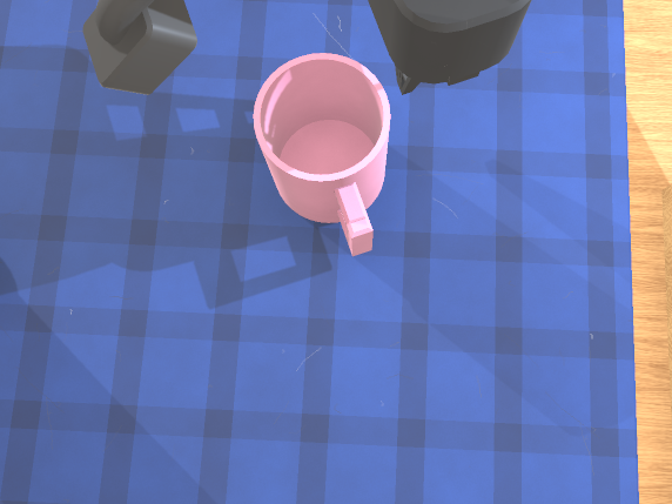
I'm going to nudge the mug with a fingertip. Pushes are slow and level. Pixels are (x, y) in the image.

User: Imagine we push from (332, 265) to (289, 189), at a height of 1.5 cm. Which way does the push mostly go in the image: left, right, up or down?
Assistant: up

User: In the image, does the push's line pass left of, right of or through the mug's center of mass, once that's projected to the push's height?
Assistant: Left of it

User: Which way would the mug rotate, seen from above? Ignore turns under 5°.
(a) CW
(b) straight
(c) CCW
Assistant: a
